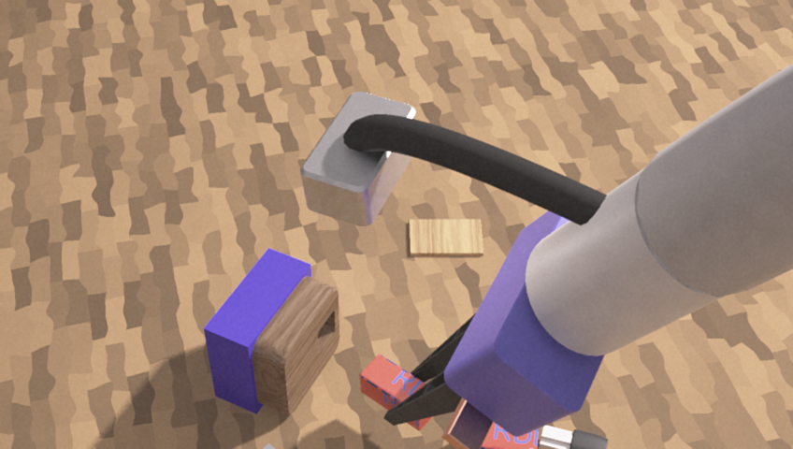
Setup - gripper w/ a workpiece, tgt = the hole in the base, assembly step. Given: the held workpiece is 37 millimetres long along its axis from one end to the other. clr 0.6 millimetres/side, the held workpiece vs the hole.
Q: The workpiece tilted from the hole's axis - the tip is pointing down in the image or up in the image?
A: Up

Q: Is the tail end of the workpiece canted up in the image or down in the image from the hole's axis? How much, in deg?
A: Down, 10.2°

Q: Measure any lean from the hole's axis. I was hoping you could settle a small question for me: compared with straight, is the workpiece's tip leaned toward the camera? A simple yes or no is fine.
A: No

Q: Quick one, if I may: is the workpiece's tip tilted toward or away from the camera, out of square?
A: Away

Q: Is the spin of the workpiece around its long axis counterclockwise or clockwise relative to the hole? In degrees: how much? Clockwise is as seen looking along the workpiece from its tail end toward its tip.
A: Counterclockwise, 4.9°

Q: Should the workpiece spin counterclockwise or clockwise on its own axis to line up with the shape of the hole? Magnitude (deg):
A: Clockwise, 4.9°

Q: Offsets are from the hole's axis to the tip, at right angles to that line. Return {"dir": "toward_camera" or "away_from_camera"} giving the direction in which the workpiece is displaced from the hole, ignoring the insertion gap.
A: {"dir": "toward_camera"}

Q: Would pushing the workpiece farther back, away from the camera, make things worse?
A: No

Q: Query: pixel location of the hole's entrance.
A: (326, 332)

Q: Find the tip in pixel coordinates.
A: (370, 372)

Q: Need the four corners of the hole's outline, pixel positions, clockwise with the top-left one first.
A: (334, 309), (335, 331), (318, 354), (317, 333)

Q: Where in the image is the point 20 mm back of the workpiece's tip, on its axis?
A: (401, 393)

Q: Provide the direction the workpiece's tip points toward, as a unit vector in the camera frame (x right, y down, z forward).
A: [-0.79, -0.46, 0.42]

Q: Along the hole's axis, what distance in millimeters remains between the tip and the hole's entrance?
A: 32.6 mm

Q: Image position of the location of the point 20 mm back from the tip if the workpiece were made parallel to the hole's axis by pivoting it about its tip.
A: (405, 387)

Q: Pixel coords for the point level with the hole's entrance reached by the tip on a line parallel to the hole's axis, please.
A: (313, 349)
